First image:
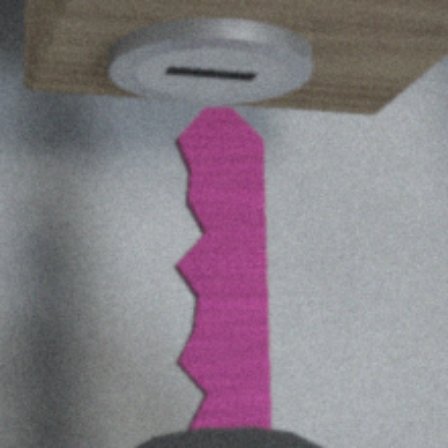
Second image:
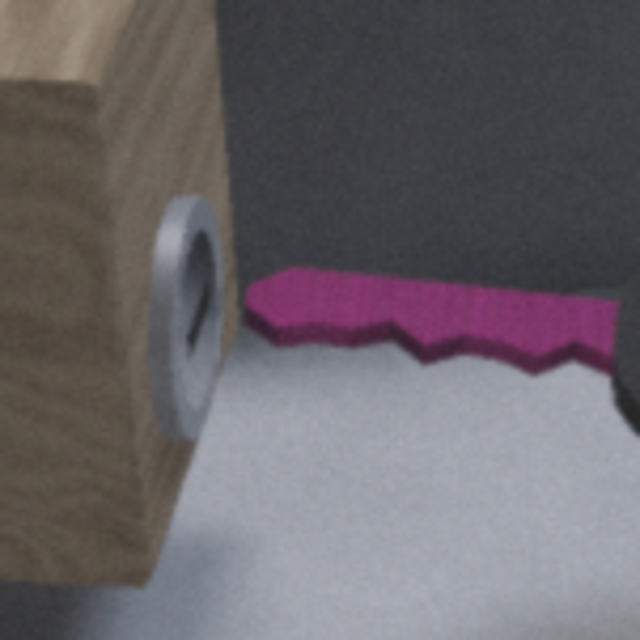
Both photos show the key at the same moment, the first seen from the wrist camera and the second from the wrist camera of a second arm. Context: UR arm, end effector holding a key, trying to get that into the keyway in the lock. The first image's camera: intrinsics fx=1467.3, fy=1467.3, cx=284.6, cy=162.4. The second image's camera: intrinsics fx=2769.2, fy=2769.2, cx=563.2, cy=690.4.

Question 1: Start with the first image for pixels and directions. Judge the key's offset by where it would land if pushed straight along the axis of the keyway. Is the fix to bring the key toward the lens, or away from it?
Away from the lens, 1.5 mm.
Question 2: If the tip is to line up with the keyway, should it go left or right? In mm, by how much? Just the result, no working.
0.5 mm left
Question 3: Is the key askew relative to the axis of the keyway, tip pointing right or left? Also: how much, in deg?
1° left
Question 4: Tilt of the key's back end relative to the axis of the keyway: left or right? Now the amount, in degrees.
1° right
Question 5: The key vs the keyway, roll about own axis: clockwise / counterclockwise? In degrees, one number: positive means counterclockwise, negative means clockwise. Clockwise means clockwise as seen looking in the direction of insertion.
3
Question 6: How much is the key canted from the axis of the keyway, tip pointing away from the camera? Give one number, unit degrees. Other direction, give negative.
-4
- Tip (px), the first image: [216, 109]
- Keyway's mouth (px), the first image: [211, 73]
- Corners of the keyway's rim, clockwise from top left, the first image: [168, 65], [258, 72], [251, 80], [163, 74]
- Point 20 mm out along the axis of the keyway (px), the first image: [213, 278]
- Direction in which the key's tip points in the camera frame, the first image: [-0.03, -0.98, 0.19]
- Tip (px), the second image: [247, 305]
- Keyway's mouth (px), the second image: [198, 319]
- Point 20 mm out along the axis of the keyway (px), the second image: [443, 334]
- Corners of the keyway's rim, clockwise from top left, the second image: [207, 277], [210, 303], [188, 362], [186, 336]
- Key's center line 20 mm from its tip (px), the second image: [494, 331]
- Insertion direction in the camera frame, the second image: [-1.00, -0.07, 0.07]
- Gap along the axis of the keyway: 4.1 mm
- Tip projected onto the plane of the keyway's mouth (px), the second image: [197, 302]
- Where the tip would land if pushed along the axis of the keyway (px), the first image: [216, 68]
